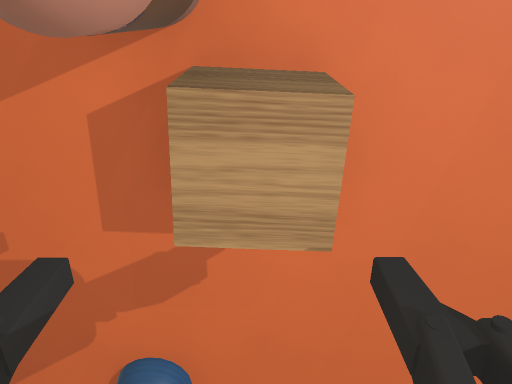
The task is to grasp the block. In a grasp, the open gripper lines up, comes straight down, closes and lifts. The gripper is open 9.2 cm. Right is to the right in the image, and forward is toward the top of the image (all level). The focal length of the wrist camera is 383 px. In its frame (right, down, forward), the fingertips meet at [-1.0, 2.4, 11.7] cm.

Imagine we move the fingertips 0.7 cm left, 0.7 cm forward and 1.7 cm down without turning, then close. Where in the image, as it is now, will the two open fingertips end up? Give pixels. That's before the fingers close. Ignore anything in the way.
[68, 224] and [339, 224]

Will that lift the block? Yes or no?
No
